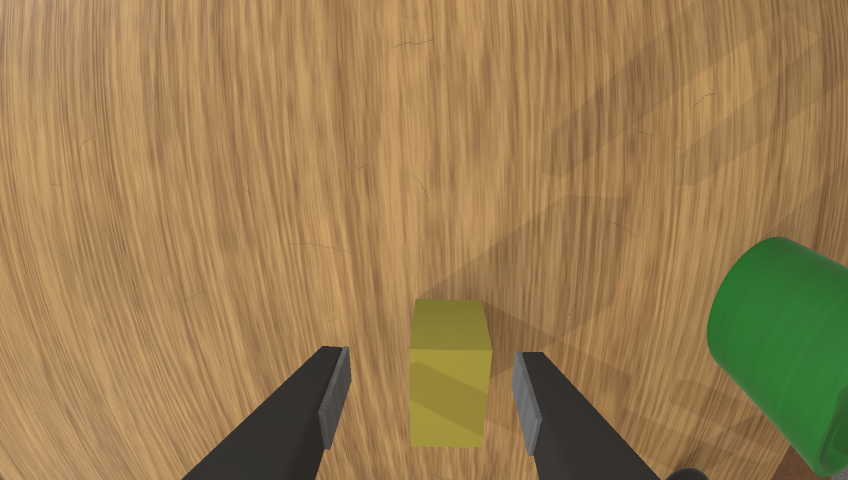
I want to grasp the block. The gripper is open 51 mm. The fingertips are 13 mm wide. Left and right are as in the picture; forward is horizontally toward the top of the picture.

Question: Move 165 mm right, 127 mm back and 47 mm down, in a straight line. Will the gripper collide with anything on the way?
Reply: Yes.

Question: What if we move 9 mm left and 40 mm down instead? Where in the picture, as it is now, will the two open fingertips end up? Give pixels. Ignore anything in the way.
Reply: (347, 307) and (475, 311)
